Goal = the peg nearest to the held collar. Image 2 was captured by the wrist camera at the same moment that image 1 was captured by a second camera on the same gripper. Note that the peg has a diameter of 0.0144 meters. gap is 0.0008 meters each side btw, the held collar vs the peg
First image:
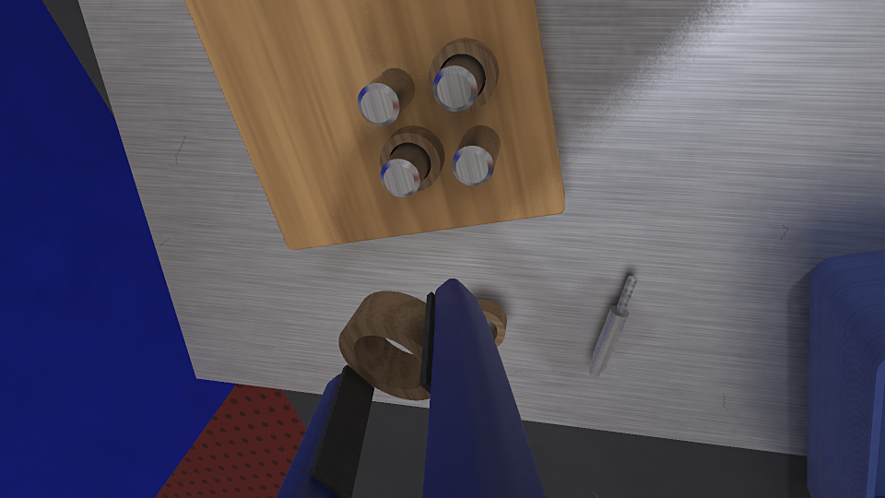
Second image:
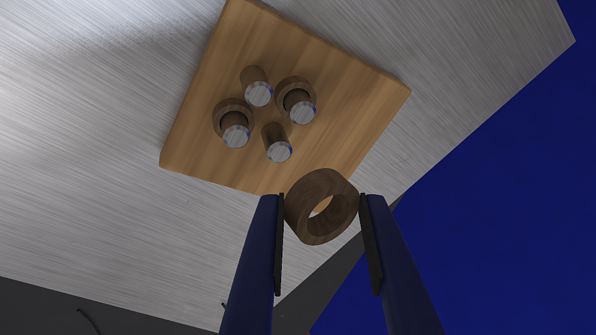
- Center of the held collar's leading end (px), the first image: [408, 330]
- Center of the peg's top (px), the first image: [472, 168]
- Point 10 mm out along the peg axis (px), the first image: [467, 179]
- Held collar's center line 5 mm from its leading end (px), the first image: [398, 347]
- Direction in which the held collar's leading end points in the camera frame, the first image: [0.38, -0.62, 0.69]
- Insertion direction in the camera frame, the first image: [0.18, -0.49, 0.85]
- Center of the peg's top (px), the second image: [259, 96]
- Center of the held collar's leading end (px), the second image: [313, 198]
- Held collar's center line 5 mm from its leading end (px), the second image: [321, 207]
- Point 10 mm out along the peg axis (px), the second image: [262, 105]
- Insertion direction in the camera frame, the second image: [-0.23, -0.57, 0.79]
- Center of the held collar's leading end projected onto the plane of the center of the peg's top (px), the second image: [269, 91]
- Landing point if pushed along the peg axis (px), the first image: [465, 180]
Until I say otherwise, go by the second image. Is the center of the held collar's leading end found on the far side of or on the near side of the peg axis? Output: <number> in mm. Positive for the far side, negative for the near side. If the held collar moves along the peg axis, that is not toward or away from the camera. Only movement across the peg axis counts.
-0.5
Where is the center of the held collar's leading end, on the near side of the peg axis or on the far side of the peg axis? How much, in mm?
0.5 mm to the near side
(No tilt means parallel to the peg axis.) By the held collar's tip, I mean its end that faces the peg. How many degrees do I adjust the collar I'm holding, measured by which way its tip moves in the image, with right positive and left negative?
16°
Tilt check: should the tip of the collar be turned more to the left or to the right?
right
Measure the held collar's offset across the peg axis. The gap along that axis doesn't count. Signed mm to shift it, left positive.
5.2 mm
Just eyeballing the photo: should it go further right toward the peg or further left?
It should go further left.
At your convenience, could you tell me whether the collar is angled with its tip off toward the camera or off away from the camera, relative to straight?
Toward
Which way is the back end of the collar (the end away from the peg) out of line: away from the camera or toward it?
Away from the camera
